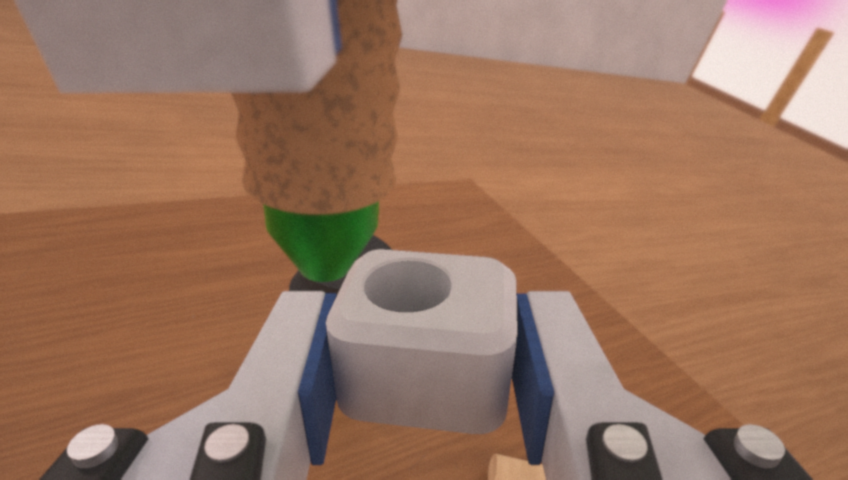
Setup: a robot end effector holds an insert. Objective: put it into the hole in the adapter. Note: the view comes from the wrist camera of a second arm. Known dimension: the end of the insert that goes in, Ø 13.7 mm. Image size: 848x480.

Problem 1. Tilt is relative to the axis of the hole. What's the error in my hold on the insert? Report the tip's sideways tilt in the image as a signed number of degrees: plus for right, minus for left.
-4°

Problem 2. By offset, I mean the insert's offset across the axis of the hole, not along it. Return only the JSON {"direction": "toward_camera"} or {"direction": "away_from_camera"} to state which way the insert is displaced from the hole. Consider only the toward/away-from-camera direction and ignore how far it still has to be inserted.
{"direction": "toward_camera"}

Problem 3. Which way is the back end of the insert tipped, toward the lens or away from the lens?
Toward the lens

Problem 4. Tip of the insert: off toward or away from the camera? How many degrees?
Away, 3°

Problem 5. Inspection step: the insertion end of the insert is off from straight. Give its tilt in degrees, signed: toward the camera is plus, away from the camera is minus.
-3°

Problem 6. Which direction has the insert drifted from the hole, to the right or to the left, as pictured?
It has drifted to the left.

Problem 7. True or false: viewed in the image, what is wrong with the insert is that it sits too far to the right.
False
